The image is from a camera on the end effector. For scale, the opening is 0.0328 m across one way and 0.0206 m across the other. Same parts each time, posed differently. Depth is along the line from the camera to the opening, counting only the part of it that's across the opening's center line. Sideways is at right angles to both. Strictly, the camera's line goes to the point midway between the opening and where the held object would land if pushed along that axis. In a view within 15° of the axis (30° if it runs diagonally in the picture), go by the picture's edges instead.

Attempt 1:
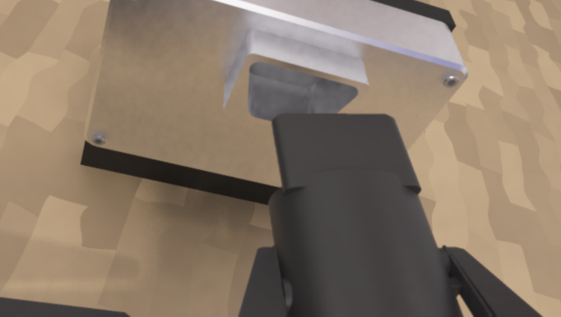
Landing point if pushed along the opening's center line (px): (319,89)

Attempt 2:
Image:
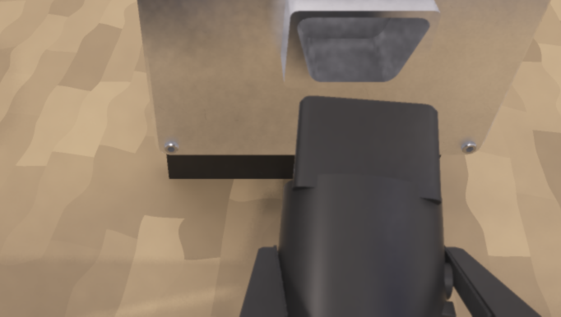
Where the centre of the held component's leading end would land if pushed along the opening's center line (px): (352,74)

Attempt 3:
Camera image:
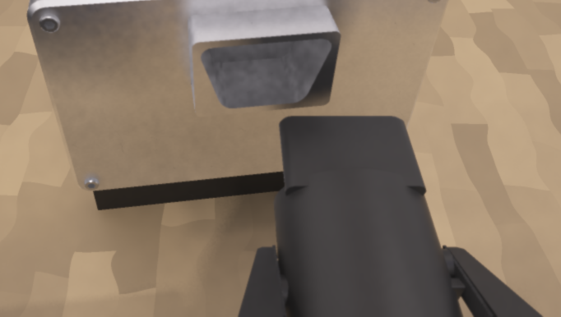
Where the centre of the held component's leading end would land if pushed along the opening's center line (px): (325,111)

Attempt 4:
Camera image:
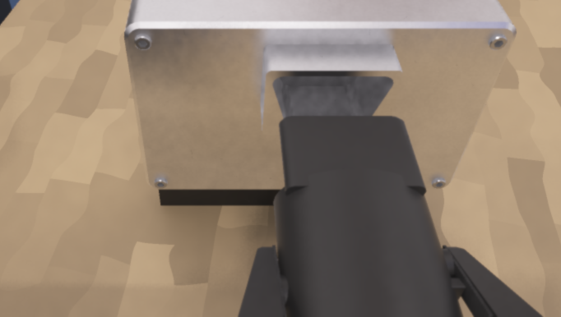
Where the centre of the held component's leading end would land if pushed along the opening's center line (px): (329,104)

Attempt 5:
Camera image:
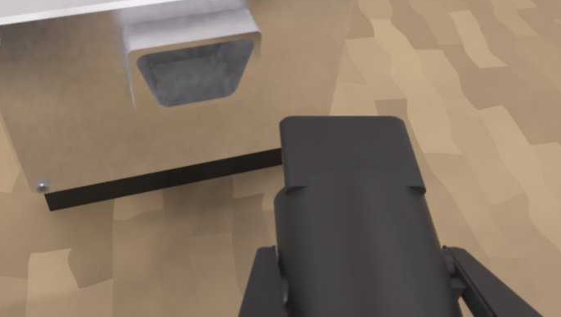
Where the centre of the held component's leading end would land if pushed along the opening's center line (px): (298,71)

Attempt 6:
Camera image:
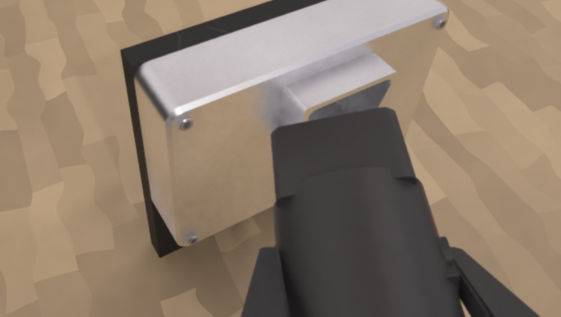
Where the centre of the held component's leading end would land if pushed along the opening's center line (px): (293,96)

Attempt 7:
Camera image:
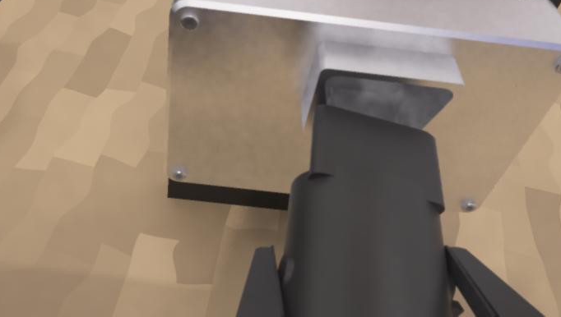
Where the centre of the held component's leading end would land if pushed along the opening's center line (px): (360,125)

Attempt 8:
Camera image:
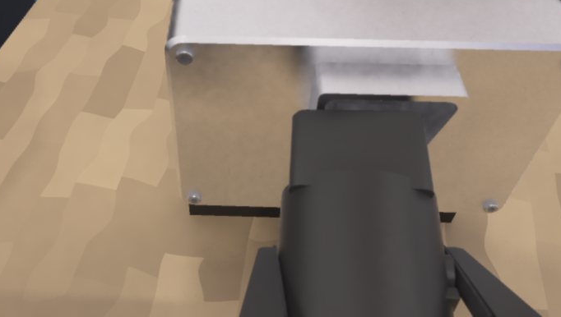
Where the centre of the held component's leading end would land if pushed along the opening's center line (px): (353,129)
